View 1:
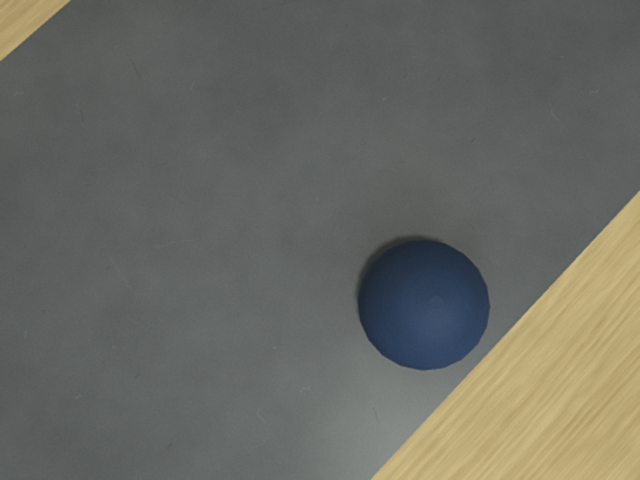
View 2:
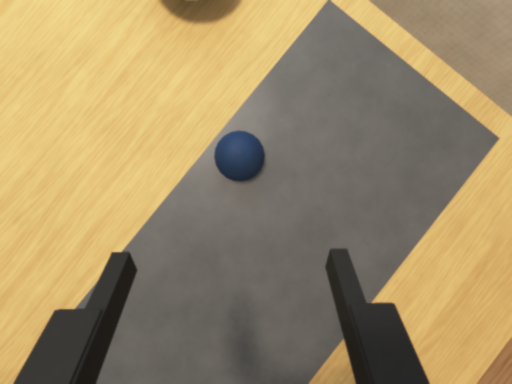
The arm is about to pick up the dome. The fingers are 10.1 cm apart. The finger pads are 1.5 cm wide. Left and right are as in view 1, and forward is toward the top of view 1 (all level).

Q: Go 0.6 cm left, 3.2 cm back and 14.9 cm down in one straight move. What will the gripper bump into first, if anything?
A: Nothing
